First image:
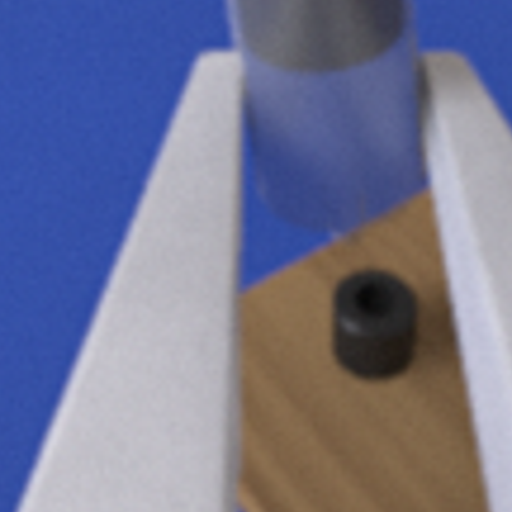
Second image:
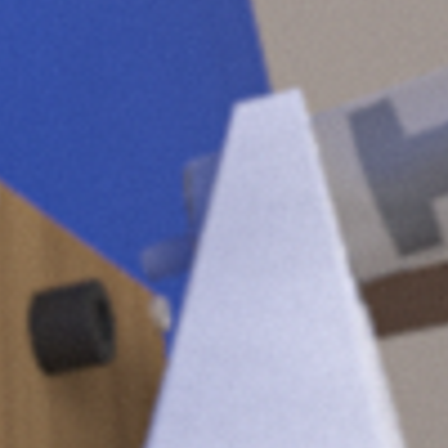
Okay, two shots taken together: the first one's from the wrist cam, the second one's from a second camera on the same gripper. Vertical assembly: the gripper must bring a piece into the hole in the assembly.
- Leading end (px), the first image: (348, 233)
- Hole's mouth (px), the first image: (375, 299)
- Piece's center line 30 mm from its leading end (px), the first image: (327, 60)
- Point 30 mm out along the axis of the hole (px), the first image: (383, 133)
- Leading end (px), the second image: (147, 266)
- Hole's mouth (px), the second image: (103, 320)
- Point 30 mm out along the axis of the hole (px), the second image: (305, 276)
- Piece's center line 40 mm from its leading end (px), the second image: (403, 174)
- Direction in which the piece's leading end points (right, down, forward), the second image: [-0.92, 0.37, 0.15]
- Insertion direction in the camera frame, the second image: [-0.96, 0.25, 0.14]
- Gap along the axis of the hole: 7 mm
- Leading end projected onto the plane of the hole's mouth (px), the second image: (100, 276)
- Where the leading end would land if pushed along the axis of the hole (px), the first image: (347, 270)
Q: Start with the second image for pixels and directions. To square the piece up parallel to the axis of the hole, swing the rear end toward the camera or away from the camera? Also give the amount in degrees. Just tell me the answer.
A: Away, 3°
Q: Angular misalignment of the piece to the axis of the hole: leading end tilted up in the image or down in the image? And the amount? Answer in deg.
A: Down, 7°
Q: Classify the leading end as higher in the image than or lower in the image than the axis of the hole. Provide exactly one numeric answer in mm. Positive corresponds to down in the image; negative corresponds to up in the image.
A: -6
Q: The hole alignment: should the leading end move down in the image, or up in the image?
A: Down
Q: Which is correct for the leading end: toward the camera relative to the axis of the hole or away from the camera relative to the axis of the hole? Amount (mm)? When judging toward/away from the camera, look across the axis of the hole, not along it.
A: Away, 2 mm
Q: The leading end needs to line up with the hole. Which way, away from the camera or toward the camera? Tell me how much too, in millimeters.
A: Toward, 2 mm
